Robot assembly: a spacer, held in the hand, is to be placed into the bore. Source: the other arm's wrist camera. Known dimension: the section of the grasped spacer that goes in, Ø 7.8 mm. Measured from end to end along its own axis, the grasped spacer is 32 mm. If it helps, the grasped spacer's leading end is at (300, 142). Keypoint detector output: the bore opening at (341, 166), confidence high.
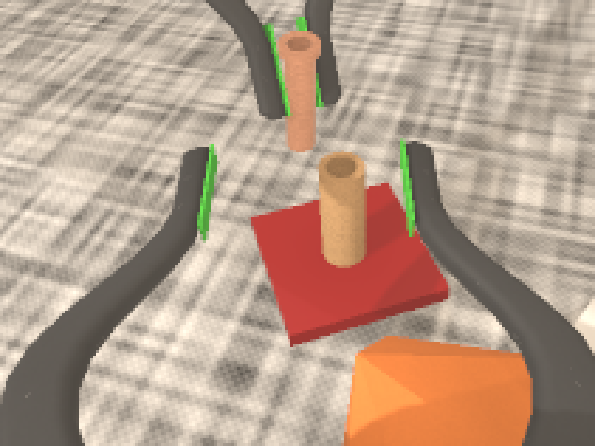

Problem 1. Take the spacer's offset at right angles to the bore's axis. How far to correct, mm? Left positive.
-10 mm

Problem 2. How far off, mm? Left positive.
10 mm

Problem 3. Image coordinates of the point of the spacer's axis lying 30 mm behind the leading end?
(299, 50)

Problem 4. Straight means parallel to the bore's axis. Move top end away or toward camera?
away

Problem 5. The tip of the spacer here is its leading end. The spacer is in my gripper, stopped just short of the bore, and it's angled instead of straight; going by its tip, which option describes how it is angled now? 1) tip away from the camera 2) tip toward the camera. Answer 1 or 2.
1

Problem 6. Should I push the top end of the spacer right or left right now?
Left

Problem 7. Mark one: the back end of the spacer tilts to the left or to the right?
right

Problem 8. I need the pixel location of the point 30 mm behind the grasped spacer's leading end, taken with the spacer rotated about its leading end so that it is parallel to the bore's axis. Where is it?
(292, 45)

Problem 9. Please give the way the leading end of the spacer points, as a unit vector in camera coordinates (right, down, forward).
[-0.02, 0.69, 0.72]

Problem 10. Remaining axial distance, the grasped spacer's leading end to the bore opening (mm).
4 mm

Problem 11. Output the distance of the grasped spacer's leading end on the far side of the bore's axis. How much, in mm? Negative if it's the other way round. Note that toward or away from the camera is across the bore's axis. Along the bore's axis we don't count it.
7

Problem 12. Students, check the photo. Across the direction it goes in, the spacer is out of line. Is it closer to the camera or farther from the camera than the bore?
Farther

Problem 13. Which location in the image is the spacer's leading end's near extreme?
(301, 152)

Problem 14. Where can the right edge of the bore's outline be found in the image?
(357, 165)
